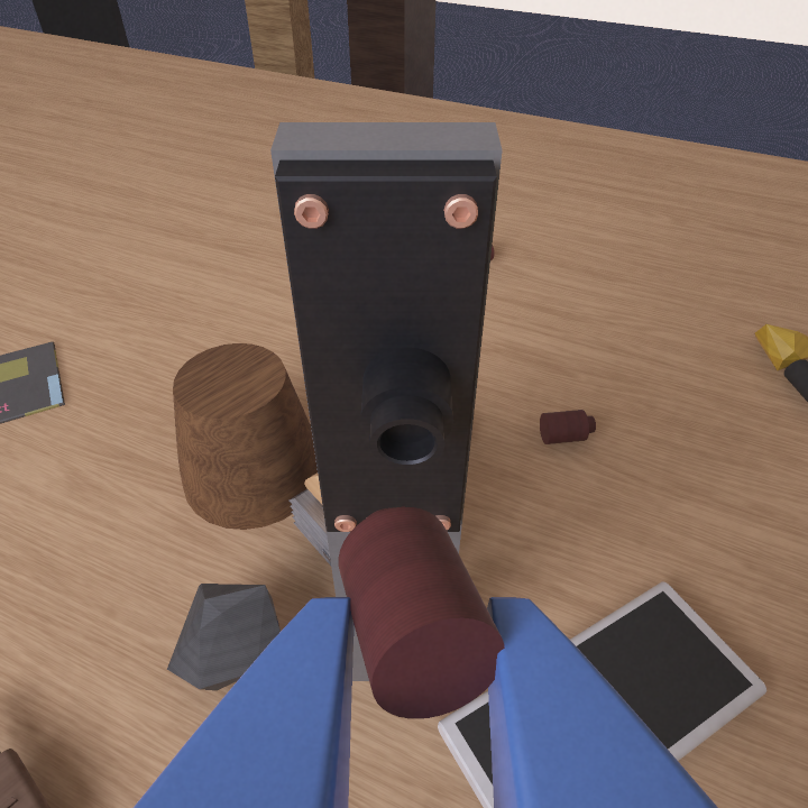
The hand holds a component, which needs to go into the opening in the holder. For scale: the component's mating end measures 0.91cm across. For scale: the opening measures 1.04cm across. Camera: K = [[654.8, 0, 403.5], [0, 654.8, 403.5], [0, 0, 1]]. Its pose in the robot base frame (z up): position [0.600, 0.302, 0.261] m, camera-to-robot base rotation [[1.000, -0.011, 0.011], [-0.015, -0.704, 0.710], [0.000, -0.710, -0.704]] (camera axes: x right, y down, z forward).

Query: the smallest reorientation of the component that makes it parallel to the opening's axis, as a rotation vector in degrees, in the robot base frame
[16, 0, -16]
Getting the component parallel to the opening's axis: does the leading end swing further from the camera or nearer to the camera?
nearer
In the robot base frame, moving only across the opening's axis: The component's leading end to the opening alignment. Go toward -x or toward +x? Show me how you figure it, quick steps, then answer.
Move to the right ≈ 3.5 mm, along [1.00, -0.02, -0.01]
Move further from the camera ≈ 8.1 mm, along [-0.01, 0.00, -1.00]
x: 3.5 × 1.0 + 8.1 × -0.01 = 3.4 mm
Answer: +x
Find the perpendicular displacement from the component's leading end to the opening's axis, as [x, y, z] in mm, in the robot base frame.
[3.4, -0.1, -8.1]
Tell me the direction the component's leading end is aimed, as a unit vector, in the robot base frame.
[-0.25, 0.93, -0.27]
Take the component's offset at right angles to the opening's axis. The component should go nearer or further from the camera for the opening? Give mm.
Further, 8.1 mm.
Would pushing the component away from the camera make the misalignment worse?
No
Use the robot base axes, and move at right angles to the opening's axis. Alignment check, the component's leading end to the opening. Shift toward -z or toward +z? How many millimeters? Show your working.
Move to the right ≈ 3.5 mm, along [1.00, -0.02, -0.01]
Move further from the camera ≈ 8.1 mm, along [-0.01, 0.00, -1.00]
z: 3.5 × -0.01 + 8.1 × -1.0 = -8.1 mm
Answer: -z, 8.1 mm
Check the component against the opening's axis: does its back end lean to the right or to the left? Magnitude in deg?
right, 15°
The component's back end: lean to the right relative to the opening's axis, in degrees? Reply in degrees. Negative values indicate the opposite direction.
15
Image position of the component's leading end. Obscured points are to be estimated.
(385, 531)
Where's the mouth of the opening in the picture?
(407, 445)
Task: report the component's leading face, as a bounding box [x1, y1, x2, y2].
[358, 508, 412, 553]
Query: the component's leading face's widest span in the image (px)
57 px
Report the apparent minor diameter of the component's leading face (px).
43 px
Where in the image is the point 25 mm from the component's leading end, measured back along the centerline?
(435, 660)
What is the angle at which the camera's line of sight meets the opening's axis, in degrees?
48°
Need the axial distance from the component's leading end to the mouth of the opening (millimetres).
24.8 mm
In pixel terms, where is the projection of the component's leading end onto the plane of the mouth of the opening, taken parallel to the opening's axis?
(388, 415)
